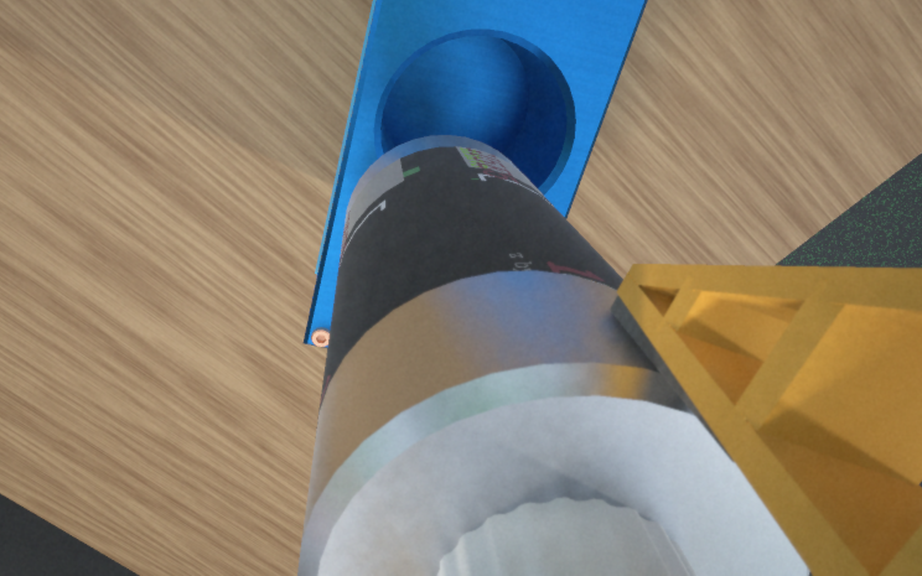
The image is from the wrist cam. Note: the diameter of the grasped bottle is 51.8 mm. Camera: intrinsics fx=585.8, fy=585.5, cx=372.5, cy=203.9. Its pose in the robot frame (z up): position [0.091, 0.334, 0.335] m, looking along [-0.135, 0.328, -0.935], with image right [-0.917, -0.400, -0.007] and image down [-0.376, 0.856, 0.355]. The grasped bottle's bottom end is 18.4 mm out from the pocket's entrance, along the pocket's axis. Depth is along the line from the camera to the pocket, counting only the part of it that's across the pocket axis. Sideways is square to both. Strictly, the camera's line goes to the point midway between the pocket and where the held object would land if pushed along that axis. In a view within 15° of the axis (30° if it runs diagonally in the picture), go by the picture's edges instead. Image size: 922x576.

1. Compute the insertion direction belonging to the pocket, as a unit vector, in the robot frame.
[0.00, 0.00, -1.00]
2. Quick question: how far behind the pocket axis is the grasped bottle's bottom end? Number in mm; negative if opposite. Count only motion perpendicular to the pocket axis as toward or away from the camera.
15
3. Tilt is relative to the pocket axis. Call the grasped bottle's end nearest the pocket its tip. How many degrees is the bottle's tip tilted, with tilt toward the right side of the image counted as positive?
-2°
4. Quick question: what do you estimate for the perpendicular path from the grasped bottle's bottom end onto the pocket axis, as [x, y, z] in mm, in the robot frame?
[-1.4, -24.2, 0.0]
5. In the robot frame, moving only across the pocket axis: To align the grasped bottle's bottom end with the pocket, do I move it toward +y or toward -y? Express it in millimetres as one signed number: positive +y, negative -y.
-24
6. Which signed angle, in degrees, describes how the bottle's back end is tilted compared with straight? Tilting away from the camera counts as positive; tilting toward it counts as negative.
-3°
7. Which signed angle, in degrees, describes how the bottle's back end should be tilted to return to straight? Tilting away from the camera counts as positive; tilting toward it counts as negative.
+3°
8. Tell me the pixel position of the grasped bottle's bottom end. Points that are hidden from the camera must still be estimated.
(439, 226)
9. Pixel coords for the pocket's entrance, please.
(474, 133)
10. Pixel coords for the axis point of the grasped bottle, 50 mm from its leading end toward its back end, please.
(467, 315)
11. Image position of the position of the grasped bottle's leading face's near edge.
(406, 148)
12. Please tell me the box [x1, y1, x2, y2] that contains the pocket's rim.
[381, 37, 568, 219]
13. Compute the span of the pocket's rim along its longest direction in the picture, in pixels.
191 px
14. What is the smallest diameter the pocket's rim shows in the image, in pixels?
179 px
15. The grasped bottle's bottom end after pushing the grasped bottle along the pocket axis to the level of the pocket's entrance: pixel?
(433, 203)
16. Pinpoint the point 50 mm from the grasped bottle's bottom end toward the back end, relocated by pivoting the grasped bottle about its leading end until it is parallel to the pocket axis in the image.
(465, 327)
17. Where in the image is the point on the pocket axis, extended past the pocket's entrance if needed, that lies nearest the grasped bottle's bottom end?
(485, 150)
